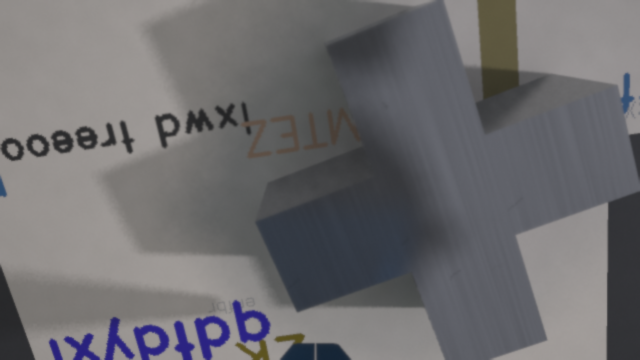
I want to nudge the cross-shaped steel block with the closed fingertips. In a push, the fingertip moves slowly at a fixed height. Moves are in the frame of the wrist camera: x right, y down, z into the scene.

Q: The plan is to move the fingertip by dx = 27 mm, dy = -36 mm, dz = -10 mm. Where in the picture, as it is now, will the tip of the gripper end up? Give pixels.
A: (451, 186)

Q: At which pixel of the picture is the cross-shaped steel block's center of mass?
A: (431, 186)

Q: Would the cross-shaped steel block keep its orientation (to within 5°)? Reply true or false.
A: true
